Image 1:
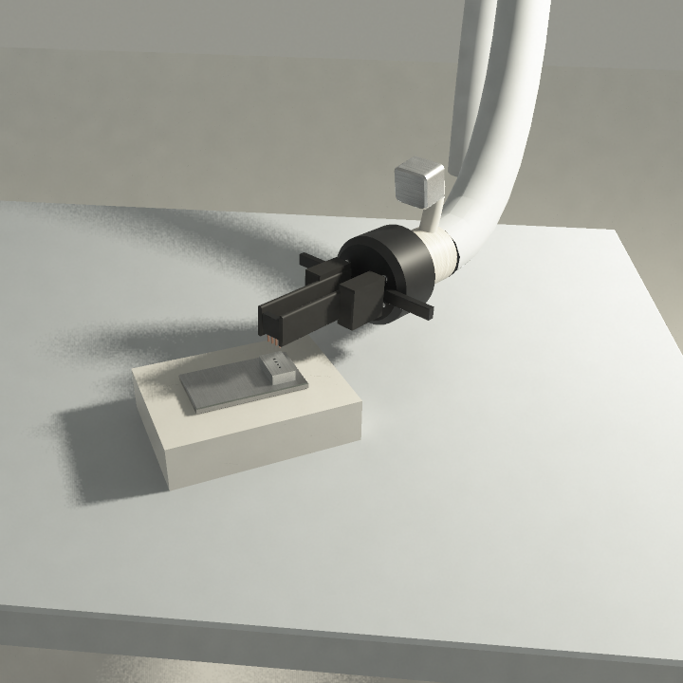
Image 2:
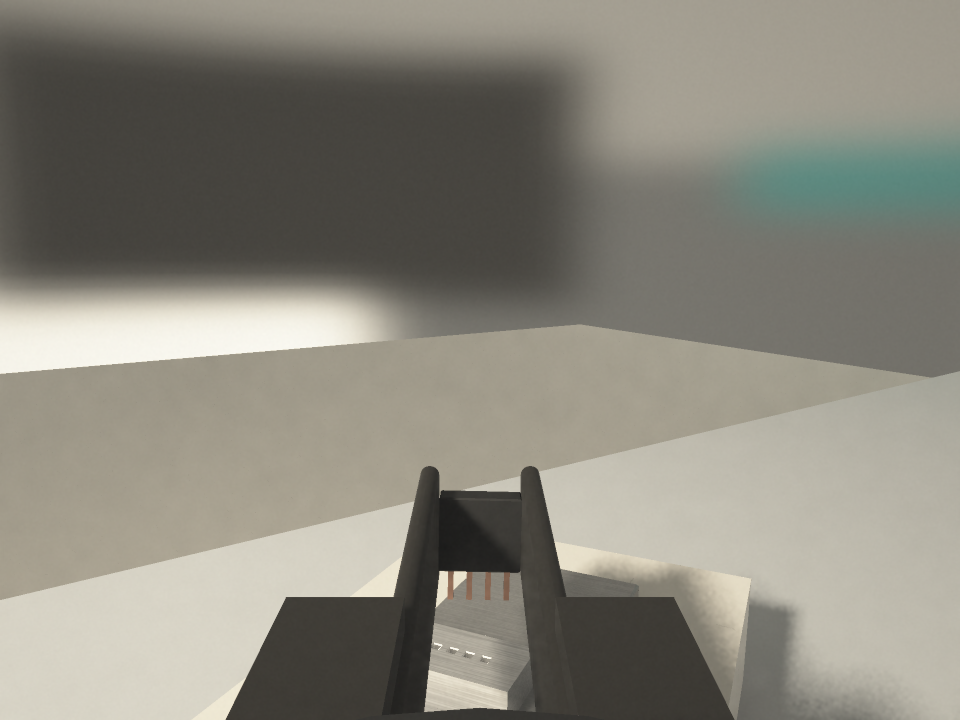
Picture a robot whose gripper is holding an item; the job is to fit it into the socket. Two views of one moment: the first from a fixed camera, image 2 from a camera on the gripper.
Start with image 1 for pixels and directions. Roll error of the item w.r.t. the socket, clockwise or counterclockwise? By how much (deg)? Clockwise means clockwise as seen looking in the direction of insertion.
Counterclockwise, 24 degrees
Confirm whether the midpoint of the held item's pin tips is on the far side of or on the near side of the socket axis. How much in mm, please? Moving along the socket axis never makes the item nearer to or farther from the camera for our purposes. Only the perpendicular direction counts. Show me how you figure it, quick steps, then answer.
Image 1: bottom at (274, 344), socket at (276, 363)
Image 2: bottom at (478, 598), socket at (460, 652)
Let g be the gap along the axis, d the offset away from image 1's camera, and s the offset to the right in image 1
s ≈ -1.2 mm
In image 1 it looks 12.0 mm out along the axis: 0.85 g + 0.53 d = 12.0
In image 2 it looks 9.5 mm out along the axis: 0.85 g - 0.36 d - 0.37 s = 9.5
Solving: g = 12.1 mm, d = 3.3 mm
Answer: Far side, 3.3 mm
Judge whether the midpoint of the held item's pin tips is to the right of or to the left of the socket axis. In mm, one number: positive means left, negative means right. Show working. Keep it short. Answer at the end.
Bottom at (274, 344), socket at (276, 363)
Gap along the axis ≈ 12.0 mm
Pushed straight in, it lands at (274, 360)
Its miss has a component of 1.9 px left
Scale that way ≈ 1.56 px/mm
Offset = 1.9 / 1.56 = 1.2 mm
Answer: 1.2
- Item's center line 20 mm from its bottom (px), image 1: (273, 316)
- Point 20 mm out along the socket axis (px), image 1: (276, 336)
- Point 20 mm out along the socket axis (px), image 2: (461, 555)
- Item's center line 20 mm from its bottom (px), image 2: (480, 497)
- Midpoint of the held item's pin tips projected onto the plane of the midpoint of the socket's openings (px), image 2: (477, 657)
